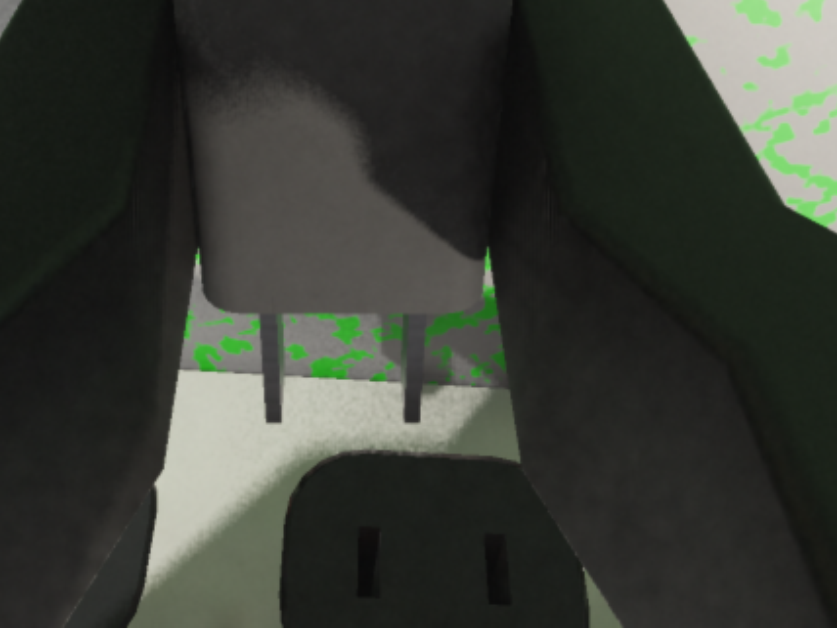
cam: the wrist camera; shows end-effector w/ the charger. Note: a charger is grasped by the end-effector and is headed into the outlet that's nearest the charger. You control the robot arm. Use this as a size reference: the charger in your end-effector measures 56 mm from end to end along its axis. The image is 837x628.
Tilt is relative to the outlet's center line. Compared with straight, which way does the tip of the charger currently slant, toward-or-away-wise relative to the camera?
Toward the camera

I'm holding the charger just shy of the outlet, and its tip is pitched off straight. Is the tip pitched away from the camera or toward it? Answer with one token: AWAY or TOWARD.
TOWARD

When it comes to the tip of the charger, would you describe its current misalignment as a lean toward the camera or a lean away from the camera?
Toward

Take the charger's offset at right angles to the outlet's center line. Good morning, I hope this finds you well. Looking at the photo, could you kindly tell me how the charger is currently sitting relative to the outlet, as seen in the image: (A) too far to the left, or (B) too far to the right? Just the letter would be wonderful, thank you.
A

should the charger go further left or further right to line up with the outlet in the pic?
further right

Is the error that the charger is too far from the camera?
Yes

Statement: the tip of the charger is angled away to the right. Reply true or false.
true

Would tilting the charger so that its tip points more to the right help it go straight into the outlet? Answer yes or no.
no

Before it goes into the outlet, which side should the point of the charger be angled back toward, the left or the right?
It should be angled back toward the left.

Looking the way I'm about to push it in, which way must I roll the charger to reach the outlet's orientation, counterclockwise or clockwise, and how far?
Clockwise, 2°.

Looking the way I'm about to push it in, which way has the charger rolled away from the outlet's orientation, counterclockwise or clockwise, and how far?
Counterclockwise, 2°.
